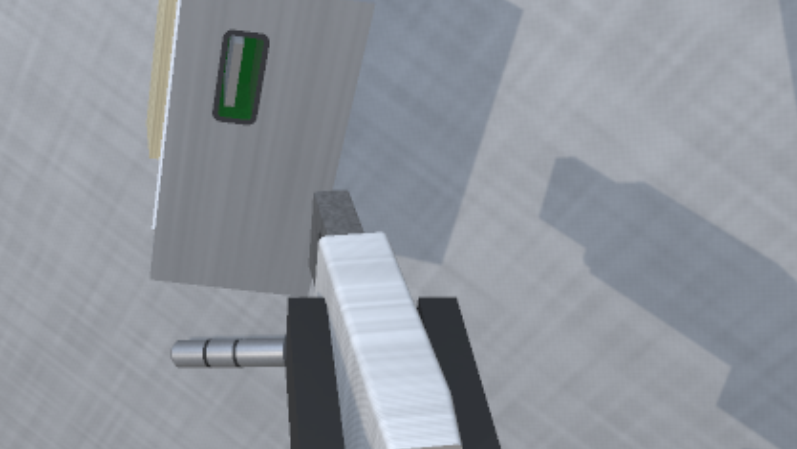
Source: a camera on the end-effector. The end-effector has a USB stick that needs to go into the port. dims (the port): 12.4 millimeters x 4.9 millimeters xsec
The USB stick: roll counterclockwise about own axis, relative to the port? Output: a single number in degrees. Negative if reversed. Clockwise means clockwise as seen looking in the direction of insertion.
8
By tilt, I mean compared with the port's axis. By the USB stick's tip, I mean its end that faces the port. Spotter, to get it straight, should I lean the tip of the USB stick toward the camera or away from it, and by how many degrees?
Away from the camera, 4°
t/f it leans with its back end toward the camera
false
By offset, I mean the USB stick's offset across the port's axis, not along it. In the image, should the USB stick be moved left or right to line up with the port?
Left
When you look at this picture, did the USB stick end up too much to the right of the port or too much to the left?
right
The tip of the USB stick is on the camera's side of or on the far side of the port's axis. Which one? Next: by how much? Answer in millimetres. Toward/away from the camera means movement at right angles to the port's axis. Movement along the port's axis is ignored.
far side, 11 mm
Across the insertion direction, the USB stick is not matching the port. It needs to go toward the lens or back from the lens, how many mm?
Toward the lens, 11 mm.
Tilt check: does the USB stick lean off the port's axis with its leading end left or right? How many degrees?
left, 7°
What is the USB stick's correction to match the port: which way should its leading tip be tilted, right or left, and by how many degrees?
Right, 7 degrees
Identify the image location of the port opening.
(240, 78)
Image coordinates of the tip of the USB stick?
(327, 228)
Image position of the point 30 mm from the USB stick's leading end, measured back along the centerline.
(381, 390)
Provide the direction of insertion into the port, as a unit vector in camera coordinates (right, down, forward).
[0.00, -0.61, 0.80]
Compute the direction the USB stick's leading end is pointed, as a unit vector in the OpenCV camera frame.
[-0.12, -0.64, 0.76]
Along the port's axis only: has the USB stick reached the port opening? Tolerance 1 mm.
no
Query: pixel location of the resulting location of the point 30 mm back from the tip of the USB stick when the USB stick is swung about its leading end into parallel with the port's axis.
(348, 381)
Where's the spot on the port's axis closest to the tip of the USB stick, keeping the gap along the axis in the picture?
(241, 157)
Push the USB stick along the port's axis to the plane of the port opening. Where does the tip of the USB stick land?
(316, 144)
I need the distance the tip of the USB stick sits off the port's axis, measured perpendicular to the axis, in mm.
15 mm
